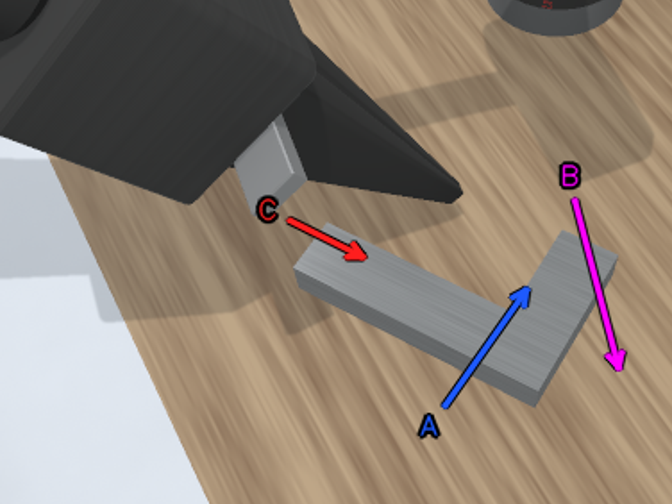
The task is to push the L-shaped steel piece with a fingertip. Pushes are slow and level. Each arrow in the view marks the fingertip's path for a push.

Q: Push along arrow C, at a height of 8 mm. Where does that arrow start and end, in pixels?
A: From (289, 220) to (362, 256)

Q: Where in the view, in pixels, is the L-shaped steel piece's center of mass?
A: (466, 307)

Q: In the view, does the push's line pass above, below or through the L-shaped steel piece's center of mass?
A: Through it

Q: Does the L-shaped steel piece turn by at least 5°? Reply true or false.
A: false
